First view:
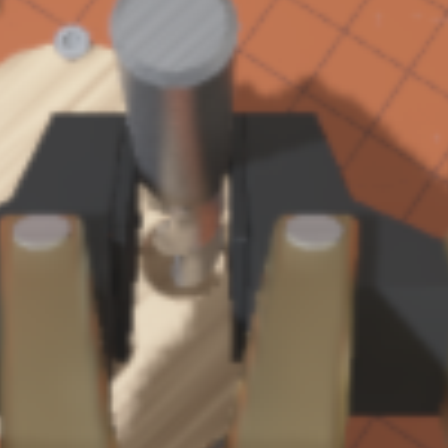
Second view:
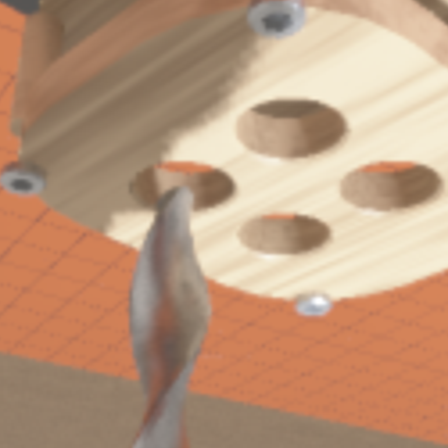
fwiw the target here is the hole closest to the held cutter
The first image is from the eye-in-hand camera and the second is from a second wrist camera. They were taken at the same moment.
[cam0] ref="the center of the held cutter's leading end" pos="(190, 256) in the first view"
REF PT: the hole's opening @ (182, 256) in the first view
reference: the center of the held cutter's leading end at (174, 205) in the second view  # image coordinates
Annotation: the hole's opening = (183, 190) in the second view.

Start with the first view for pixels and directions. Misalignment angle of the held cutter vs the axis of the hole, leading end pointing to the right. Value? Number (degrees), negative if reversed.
0.0
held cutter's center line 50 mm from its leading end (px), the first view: (183, 161)
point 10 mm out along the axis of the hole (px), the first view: (181, 242)
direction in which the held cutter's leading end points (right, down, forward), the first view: [0.00, 0.22, 0.97]
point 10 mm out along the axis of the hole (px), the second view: (181, 267)
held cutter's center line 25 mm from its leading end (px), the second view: (164, 417)
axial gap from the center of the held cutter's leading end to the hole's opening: 2.3 mm
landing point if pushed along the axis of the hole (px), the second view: (174, 188)
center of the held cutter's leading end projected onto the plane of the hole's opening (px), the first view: (190, 259)
